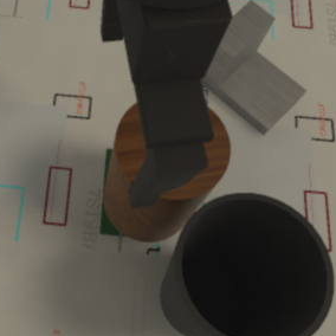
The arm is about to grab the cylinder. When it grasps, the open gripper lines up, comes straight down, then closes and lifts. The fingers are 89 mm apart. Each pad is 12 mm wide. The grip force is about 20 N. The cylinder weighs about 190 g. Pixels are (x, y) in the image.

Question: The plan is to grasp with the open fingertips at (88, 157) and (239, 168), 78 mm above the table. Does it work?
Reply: Yes.
